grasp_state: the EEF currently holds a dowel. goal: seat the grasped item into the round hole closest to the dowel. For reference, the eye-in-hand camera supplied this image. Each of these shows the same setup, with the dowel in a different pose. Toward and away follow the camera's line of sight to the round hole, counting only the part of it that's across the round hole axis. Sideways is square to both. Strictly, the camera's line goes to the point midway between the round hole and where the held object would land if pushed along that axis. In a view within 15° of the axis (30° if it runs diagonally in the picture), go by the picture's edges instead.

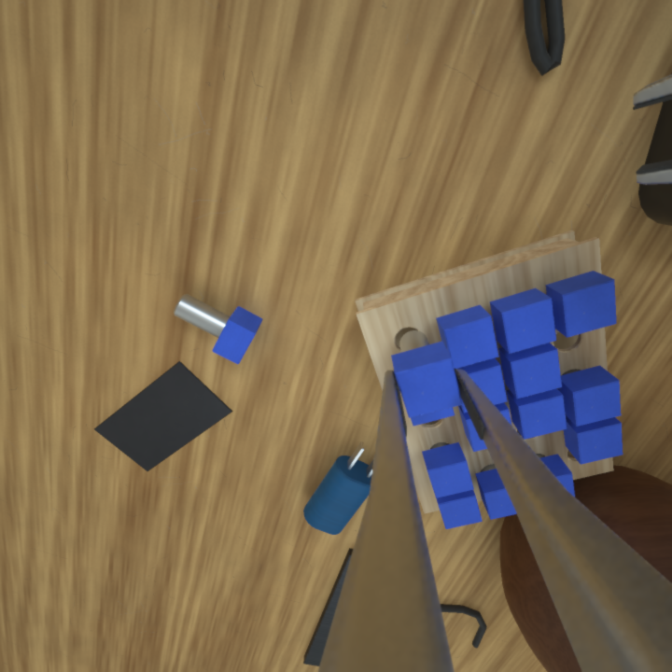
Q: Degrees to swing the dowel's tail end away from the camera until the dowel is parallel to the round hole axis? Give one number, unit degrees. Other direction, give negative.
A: +1

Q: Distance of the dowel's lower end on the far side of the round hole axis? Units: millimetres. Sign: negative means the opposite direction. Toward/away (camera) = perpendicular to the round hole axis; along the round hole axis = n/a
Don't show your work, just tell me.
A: -3.7

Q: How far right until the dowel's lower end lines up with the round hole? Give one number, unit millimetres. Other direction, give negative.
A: -1.7
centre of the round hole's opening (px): (408, 339)
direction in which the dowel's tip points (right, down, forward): [0.05, -0.41, 0.91]

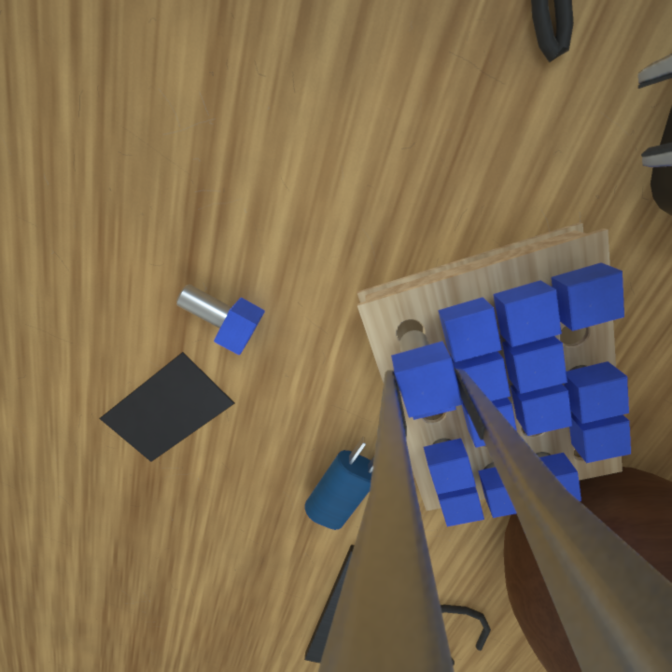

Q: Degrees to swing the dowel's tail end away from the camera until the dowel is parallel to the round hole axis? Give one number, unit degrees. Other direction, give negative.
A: 0

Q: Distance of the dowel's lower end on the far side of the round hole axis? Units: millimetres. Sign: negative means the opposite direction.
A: 0.0

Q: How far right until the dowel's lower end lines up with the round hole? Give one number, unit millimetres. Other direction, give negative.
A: 0.0
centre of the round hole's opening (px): (410, 332)
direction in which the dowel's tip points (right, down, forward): [0.05, -0.41, 0.91]

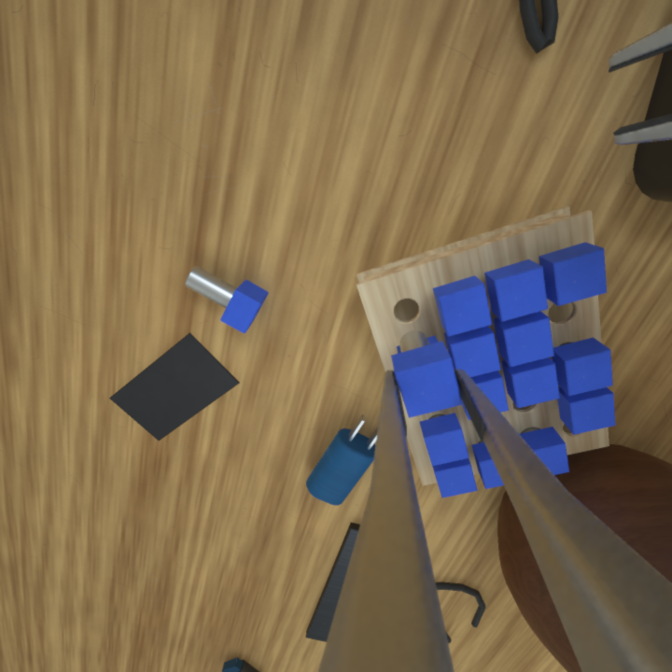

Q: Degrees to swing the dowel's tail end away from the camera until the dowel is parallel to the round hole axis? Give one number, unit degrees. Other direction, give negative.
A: 0

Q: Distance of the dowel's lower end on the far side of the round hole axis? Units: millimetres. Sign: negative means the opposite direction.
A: +5.4
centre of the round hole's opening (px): (406, 311)
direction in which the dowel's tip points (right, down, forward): [0.05, -0.41, 0.91]
